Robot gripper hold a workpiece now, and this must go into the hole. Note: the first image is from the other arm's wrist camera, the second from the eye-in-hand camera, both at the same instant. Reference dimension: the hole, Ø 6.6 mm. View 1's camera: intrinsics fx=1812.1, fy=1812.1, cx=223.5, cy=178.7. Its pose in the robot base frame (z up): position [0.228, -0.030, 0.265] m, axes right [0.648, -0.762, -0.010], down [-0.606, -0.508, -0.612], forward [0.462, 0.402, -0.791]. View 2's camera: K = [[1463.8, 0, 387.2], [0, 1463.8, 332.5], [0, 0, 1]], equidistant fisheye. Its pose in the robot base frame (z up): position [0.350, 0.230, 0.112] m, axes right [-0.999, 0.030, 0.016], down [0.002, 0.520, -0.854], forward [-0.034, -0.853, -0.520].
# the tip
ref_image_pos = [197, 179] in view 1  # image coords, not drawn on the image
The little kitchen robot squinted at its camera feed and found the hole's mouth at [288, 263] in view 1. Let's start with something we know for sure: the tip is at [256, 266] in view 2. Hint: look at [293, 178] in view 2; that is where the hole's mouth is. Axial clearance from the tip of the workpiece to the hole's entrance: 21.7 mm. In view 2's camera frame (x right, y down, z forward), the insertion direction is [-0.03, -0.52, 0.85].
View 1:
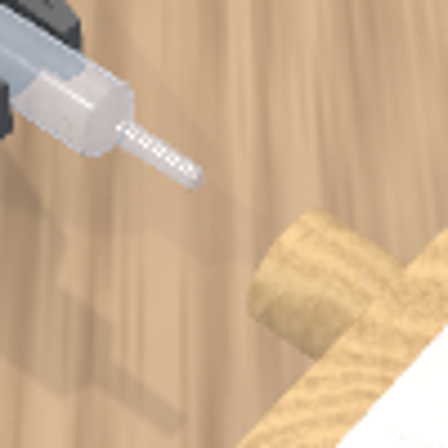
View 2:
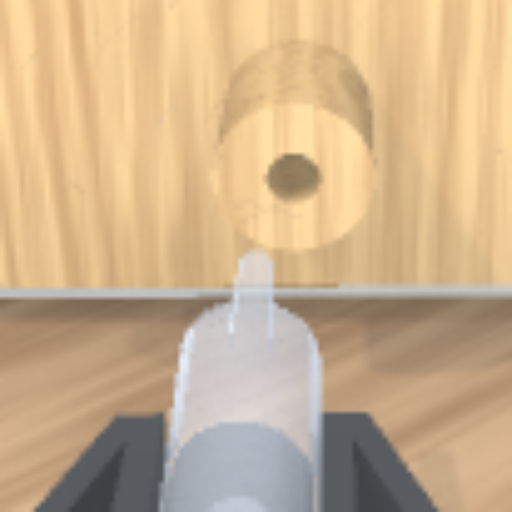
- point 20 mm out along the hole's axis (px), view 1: [190, 197]
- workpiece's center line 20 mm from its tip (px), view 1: [104, 119]
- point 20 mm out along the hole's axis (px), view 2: [288, 256]
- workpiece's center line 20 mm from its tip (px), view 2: [249, 364]
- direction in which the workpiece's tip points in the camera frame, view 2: [-0.04, -0.52, 0.85]
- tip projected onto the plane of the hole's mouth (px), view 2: [265, 181]
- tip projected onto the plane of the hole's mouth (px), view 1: [302, 250]
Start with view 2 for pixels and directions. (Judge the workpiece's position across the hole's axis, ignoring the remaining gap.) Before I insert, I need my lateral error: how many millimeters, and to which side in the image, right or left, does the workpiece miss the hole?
3.4 mm, left
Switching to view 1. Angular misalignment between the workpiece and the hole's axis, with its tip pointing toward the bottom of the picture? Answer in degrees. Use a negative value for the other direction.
-0.7
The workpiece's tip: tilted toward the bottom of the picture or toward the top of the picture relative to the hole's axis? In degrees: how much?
0.7° up
